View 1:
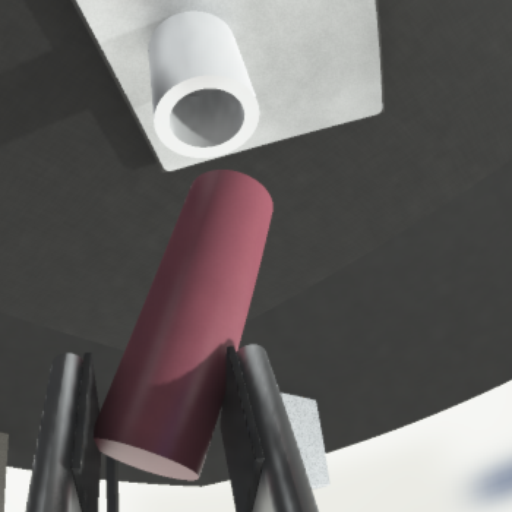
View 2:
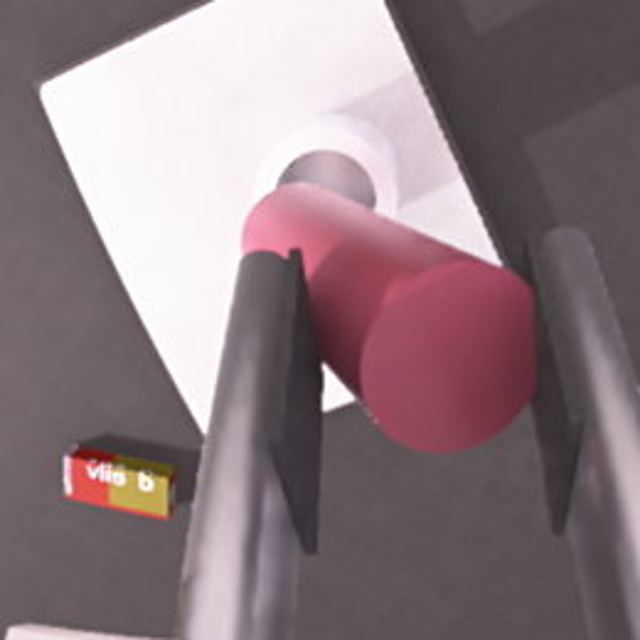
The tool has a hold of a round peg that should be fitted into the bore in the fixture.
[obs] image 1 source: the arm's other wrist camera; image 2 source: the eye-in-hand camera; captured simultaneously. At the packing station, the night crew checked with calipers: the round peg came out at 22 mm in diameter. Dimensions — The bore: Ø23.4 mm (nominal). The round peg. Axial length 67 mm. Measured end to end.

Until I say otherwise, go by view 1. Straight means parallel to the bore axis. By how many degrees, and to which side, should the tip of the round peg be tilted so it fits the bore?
21° to the left
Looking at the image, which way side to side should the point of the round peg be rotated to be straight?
Left
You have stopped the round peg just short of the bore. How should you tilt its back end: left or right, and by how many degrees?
Right, 21°
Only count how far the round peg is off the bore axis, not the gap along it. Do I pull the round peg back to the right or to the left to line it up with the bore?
left
